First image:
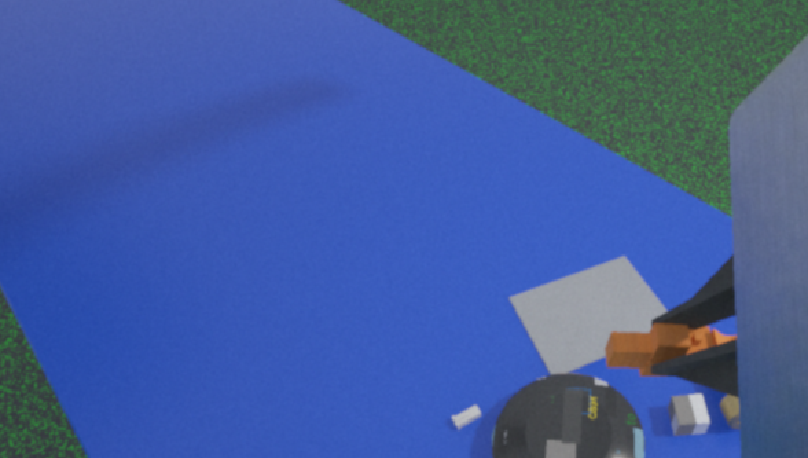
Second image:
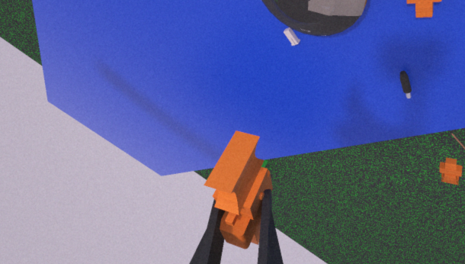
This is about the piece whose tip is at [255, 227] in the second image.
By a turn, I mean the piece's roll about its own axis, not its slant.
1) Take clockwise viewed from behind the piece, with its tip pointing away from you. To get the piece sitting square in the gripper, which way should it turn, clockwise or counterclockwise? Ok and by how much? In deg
counterclockwise, 19.1 degrees

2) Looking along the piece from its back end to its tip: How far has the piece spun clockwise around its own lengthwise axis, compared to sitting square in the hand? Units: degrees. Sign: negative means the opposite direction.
+19.1
